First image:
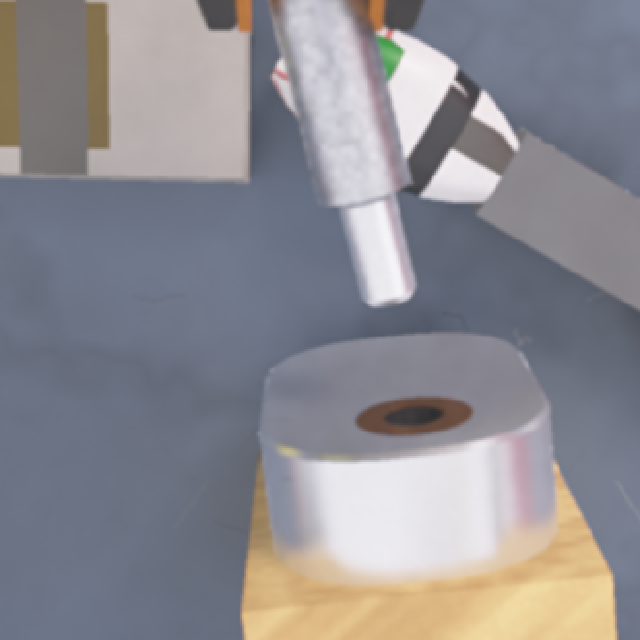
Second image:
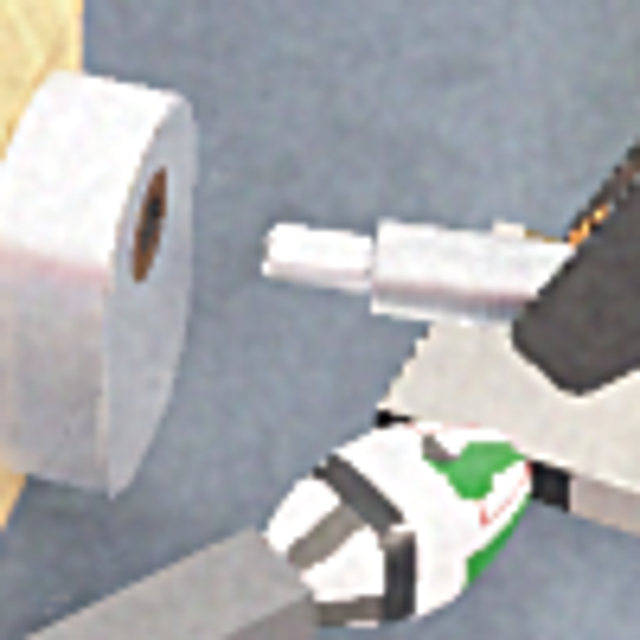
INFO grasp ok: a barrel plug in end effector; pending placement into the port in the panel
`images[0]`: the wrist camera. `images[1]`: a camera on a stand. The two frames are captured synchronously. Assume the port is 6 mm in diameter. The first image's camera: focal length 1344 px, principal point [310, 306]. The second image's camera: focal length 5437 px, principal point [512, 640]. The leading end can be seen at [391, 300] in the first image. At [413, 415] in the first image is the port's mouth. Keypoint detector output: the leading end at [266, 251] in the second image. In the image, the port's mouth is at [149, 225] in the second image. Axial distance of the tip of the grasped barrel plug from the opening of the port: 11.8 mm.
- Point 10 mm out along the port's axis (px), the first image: [404, 319]
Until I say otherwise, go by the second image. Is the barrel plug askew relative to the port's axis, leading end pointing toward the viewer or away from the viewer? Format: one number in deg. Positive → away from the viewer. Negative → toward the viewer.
-6
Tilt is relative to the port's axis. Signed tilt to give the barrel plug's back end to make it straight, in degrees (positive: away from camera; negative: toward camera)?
-6°
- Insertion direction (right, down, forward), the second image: [-0.96, -0.22, 0.14]
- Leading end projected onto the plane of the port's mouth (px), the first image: [402, 413]
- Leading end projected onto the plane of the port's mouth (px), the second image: [152, 226]
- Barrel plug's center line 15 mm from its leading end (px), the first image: [355, 152]
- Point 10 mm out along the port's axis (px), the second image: [246, 246]
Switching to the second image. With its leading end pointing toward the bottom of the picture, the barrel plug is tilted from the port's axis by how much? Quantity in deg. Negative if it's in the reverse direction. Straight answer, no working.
5
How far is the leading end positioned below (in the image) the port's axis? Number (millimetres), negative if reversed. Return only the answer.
0.0
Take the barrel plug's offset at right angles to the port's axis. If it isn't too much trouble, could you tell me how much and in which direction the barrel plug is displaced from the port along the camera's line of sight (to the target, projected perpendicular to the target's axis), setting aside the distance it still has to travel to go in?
1.5 mm away from the camera
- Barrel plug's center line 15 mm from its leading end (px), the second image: [417, 271]
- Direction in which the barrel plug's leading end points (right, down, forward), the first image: [0.24, 0.94, 0.22]
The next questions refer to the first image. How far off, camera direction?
1.0 mm too far from the camera.
